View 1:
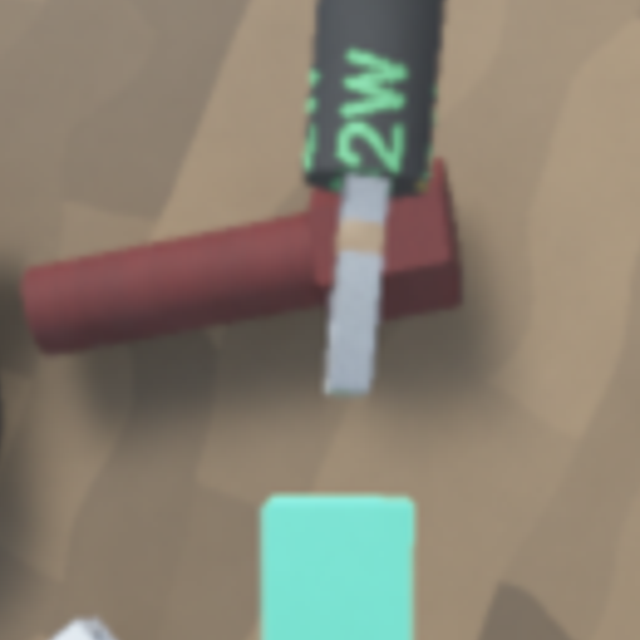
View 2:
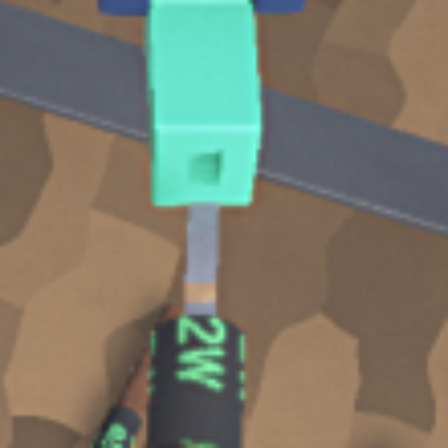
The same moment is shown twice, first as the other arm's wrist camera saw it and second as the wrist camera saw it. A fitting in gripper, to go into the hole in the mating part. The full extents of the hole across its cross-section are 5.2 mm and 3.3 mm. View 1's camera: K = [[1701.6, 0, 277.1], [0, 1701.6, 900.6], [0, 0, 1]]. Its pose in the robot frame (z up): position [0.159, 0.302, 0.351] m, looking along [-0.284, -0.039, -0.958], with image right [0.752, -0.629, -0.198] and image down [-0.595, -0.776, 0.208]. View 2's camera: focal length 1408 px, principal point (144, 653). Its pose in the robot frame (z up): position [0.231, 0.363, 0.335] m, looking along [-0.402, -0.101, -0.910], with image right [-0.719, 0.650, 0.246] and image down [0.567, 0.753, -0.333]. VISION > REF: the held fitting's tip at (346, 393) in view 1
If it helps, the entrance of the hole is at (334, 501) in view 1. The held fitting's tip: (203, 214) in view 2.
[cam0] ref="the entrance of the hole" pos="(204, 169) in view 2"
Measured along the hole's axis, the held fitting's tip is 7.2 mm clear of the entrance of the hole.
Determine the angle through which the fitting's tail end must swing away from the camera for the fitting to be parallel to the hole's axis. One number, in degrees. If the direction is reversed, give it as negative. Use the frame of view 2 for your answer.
0.4
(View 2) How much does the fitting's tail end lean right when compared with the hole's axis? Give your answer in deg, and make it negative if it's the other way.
-4.7
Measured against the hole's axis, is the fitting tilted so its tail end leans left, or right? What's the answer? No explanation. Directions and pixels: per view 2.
Left
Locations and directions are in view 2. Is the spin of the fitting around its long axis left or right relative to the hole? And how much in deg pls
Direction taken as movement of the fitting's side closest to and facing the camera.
Unclear from this view: probably between 8.0 degrees left and 24.0 degrees right. I'd look again from closer, or from another side.
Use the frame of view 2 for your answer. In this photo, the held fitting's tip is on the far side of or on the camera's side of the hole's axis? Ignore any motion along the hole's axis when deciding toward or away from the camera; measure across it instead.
Camera's side
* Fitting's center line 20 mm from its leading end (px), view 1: (374, 82)
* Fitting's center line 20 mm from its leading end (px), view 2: (195, 402)
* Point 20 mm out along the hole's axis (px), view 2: (214, 347)
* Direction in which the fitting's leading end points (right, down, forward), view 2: [0.05, -0.95, 0.32]
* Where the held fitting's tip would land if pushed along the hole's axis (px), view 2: (199, 151)
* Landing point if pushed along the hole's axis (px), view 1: (345, 499)
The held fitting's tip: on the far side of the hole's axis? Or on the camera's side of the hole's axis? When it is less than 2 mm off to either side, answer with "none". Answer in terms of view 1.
Camera's side
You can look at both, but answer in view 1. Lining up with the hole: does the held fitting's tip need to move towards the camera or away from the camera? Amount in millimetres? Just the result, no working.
Away, 3 mm
